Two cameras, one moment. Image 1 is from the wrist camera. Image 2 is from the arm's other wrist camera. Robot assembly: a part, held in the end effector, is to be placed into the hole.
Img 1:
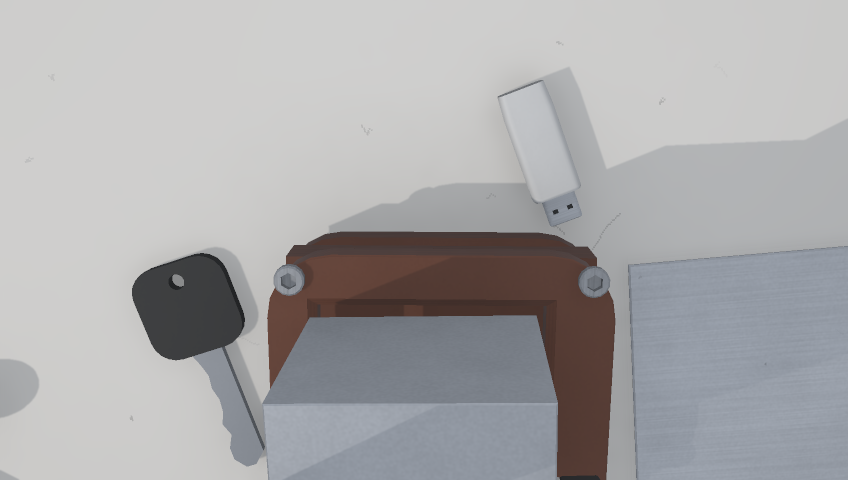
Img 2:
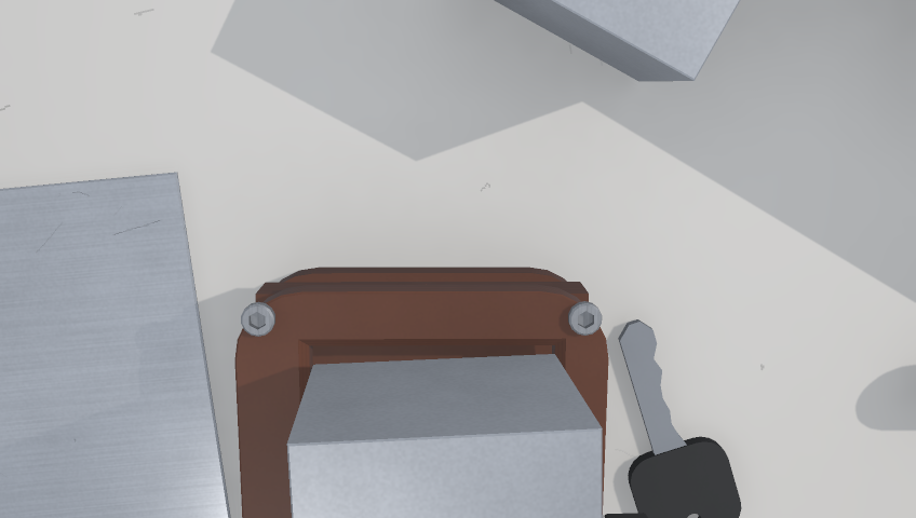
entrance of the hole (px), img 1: (431, 415)
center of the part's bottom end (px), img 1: (425, 419)
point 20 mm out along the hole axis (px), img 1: (430, 455)
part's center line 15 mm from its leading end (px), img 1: (421, 452)
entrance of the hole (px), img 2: (432, 464)
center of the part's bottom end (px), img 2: (438, 472)
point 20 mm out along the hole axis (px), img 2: (432, 507)
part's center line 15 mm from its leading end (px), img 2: (442, 503)
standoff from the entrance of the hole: 3.3 mm
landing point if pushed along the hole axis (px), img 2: (438, 466)
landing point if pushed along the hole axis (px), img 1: (425, 413)
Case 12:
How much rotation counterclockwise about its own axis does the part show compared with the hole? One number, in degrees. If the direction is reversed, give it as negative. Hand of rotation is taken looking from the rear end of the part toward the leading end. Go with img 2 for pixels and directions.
2
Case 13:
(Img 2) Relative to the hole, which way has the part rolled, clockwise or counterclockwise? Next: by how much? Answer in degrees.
2° counterclockwise
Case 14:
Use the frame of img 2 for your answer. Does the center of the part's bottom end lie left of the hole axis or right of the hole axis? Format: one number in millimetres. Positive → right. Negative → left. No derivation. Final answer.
1.3
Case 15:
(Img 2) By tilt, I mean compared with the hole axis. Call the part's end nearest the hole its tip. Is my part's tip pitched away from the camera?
Yes.
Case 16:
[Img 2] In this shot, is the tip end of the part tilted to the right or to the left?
It's tilted to the left.
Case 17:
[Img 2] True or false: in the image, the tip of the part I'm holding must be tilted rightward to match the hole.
True
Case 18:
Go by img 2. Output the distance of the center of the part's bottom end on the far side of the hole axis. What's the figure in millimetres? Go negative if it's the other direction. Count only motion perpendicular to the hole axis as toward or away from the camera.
0.4
